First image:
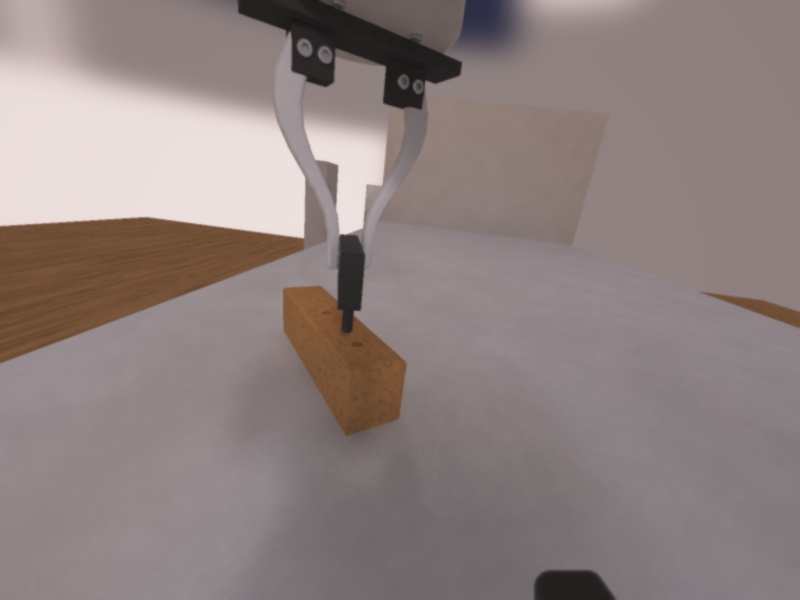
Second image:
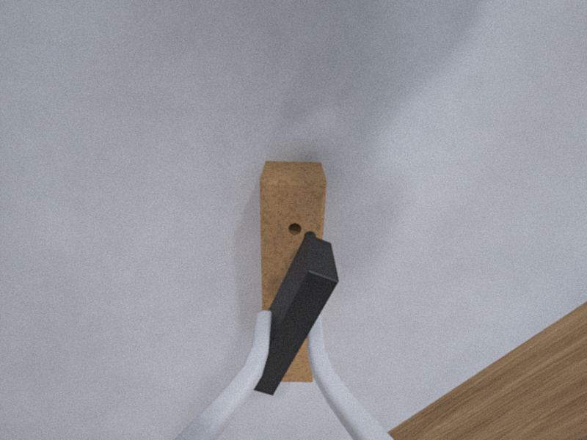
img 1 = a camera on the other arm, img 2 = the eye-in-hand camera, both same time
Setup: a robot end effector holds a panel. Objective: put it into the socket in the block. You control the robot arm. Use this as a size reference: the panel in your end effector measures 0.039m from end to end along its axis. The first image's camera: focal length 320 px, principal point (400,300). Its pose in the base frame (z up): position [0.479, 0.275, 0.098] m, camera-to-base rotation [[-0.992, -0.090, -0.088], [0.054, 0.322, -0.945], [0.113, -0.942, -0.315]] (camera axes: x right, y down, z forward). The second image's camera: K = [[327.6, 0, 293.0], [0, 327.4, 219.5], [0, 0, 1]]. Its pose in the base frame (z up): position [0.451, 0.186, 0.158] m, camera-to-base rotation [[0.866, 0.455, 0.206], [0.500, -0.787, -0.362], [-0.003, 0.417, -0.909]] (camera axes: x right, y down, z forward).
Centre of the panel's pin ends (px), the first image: (346,314)
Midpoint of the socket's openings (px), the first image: (340,327)
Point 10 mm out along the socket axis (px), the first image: (341,310)
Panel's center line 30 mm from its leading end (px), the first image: (349,260)
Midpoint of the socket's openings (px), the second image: (293,270)
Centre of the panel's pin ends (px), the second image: (290,275)
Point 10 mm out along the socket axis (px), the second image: (293,282)
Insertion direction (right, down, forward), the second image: [0.00, -0.42, 0.91]
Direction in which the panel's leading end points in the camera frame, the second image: [0.00, -0.42, 0.91]
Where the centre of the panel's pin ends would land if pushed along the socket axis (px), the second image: (290,265)
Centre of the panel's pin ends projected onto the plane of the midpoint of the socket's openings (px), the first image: (345,328)

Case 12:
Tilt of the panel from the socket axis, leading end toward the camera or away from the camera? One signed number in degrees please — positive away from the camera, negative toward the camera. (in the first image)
0

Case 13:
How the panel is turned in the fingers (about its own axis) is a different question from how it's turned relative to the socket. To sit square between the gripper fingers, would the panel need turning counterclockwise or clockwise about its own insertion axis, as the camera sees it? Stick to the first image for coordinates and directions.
Counterclockwise

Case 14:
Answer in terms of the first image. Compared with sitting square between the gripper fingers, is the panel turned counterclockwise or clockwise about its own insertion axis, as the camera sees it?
Clockwise

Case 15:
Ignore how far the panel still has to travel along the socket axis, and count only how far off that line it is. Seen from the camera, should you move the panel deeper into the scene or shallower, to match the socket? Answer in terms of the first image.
Deeper

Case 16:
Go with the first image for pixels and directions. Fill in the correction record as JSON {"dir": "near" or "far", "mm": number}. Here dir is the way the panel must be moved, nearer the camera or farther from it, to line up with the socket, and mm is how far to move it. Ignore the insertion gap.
{"dir": "far", "mm": 2}

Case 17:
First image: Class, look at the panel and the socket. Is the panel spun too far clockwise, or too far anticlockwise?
clockwise

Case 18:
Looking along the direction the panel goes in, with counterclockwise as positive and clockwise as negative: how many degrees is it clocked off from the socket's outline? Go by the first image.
-21°

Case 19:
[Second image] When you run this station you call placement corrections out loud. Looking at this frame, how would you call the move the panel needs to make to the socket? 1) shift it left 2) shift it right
2

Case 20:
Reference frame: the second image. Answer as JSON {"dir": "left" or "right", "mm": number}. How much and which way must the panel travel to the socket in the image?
{"dir": "right", "mm": 2}
